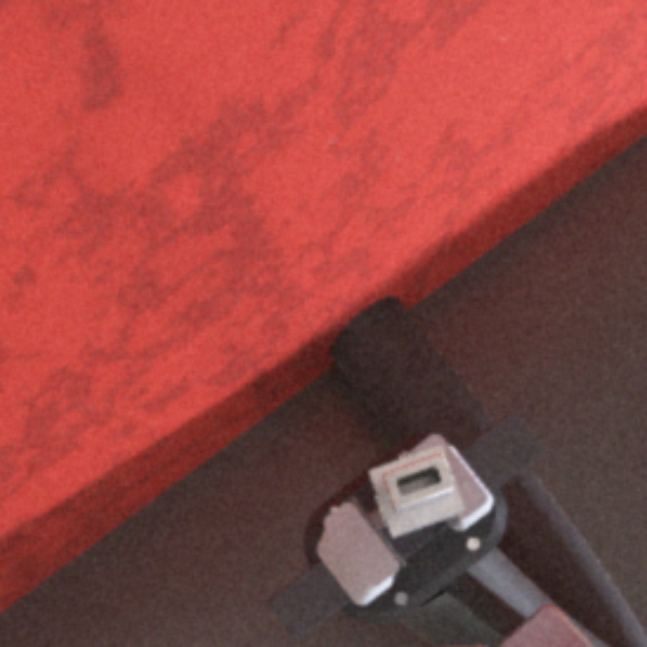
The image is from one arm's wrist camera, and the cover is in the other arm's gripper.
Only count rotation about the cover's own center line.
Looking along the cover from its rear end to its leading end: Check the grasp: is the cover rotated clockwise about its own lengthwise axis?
no
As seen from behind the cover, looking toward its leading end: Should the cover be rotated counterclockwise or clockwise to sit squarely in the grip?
clockwise
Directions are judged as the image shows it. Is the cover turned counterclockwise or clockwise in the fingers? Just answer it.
clockwise
